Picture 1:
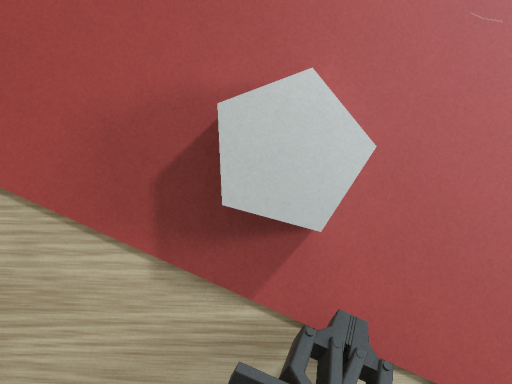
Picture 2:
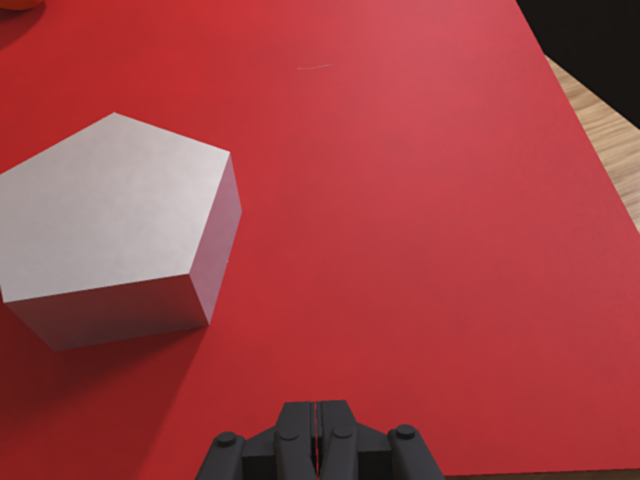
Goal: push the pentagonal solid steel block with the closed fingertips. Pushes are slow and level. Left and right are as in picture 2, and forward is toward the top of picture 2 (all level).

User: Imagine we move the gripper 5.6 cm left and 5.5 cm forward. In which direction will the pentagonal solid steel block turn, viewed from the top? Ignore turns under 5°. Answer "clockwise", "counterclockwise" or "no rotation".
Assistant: no rotation
